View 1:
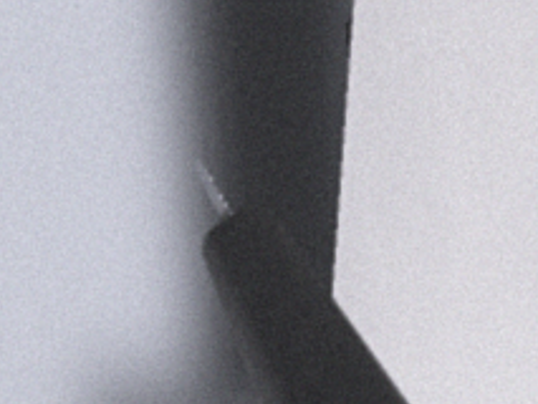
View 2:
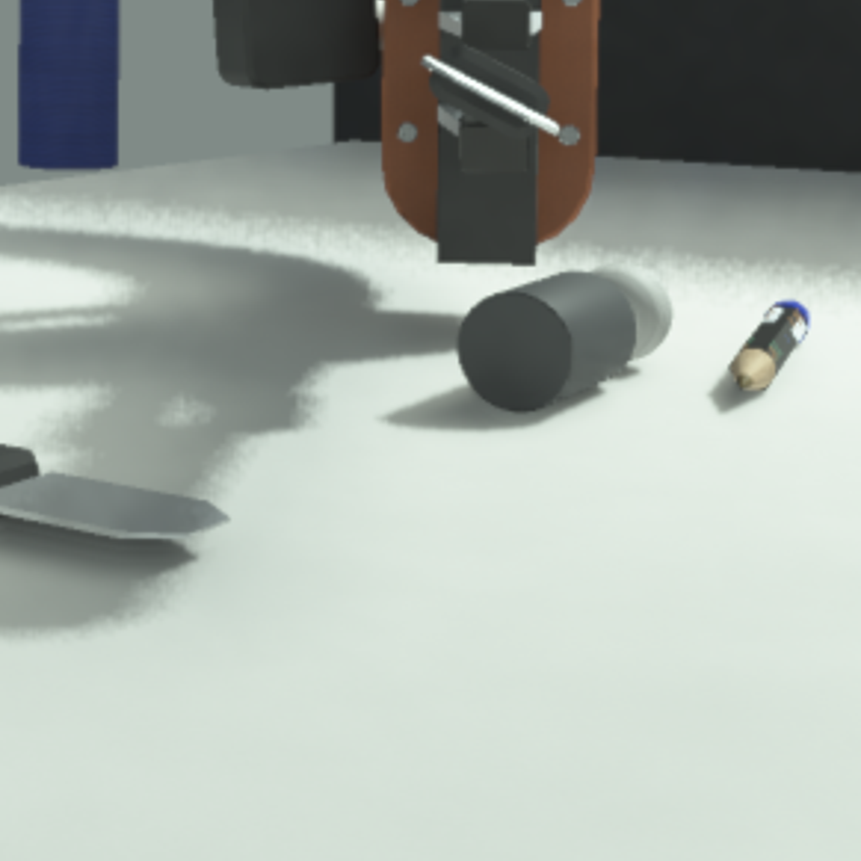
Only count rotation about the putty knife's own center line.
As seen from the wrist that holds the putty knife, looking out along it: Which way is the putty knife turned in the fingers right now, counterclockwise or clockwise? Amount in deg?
Counterclockwise, 28°
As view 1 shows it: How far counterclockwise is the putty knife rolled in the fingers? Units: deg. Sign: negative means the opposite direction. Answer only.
28
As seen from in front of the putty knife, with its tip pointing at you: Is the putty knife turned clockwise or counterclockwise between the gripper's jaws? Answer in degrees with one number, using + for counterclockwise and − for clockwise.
-28
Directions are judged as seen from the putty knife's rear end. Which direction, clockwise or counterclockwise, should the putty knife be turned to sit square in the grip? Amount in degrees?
Clockwise, 28°
